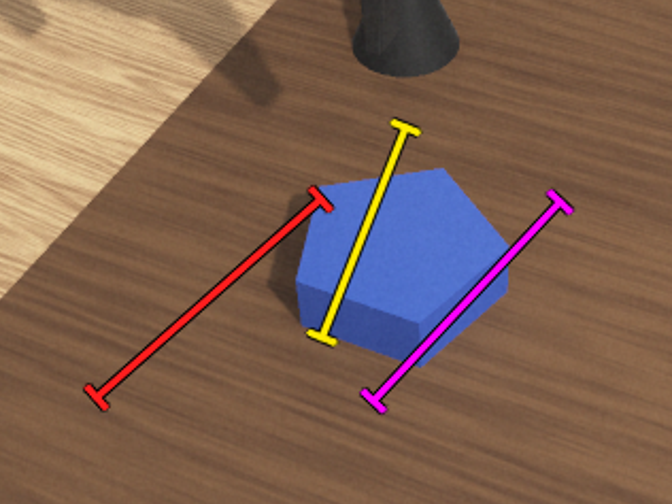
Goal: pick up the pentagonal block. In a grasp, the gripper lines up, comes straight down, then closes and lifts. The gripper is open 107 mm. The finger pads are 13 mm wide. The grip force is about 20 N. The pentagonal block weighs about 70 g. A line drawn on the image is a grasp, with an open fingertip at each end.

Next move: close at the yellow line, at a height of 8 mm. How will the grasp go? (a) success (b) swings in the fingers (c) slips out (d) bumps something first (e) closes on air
a
